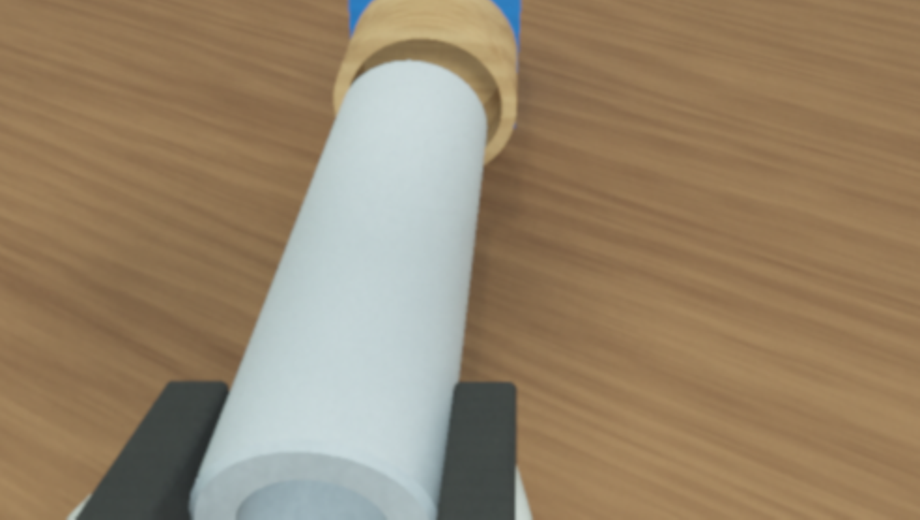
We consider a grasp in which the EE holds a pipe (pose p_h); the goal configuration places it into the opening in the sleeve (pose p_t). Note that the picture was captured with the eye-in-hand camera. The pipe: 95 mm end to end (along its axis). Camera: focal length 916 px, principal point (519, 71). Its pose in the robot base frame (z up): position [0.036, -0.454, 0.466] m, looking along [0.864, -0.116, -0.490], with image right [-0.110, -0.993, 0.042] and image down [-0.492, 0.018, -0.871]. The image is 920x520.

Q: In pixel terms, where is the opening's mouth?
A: (425, 106)

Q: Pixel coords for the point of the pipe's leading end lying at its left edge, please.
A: (340, 111)

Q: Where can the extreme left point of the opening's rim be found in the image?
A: (348, 92)

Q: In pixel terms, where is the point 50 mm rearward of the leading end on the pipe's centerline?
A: (374, 284)

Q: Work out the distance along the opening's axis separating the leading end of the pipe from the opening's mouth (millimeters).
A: 7.1 mm

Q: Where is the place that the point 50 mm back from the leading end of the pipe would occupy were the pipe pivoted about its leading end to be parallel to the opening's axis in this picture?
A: (381, 286)

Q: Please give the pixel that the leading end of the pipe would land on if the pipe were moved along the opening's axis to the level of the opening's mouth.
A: (416, 108)

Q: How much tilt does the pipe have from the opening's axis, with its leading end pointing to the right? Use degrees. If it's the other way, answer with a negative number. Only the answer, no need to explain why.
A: 1.4

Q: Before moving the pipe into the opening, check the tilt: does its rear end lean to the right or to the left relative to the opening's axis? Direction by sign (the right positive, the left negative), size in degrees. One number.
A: -1.4

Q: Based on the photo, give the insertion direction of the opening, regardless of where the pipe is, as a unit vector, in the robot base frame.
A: [0.99, -0.12, 0.00]

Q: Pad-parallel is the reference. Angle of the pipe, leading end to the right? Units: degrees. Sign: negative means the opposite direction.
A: 1.5

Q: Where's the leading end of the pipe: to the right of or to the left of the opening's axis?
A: left

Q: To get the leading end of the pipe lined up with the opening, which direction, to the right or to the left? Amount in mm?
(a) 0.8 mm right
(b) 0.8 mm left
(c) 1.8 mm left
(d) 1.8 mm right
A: d

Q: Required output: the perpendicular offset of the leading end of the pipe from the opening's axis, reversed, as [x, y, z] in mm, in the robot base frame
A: [-0.2, -1.9, 0.6]

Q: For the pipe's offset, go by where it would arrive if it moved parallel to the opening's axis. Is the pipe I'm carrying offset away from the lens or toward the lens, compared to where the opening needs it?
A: It's offset away from the lens.

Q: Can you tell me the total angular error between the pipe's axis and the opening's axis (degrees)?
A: 1.4 deg
